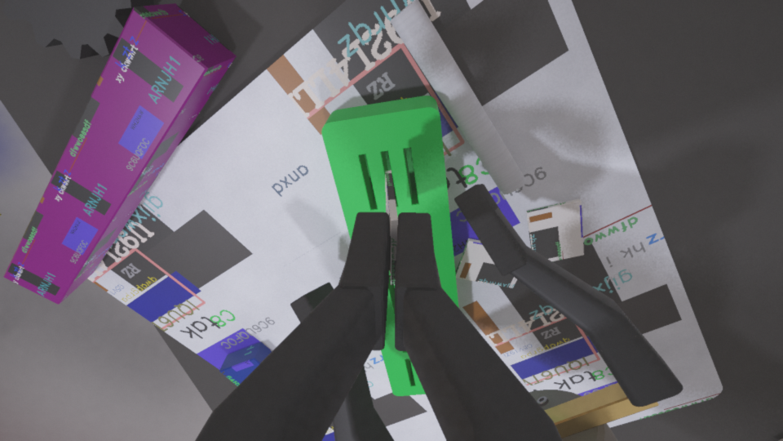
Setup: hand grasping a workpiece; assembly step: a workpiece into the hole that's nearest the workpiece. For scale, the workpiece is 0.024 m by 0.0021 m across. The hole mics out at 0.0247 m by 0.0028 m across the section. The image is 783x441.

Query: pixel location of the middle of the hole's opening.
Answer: (389, 180)

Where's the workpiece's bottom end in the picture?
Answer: (388, 200)

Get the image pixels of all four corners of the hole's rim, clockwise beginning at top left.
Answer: (380, 152), (387, 151), (398, 206), (391, 207)

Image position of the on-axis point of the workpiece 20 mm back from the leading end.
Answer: (391, 231)

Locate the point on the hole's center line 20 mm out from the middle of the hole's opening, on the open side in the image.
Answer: (387, 205)

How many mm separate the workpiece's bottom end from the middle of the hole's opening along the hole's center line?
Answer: 16 mm

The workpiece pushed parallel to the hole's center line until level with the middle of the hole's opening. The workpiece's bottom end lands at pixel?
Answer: (390, 180)

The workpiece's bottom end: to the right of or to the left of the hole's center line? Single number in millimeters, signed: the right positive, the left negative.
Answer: 0

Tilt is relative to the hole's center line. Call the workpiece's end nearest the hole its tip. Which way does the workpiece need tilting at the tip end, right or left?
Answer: Right

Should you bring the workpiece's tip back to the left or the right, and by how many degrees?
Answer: The right, 5.5°

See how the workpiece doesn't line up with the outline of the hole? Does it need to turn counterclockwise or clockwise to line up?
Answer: counterclockwise

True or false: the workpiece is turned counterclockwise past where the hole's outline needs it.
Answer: False
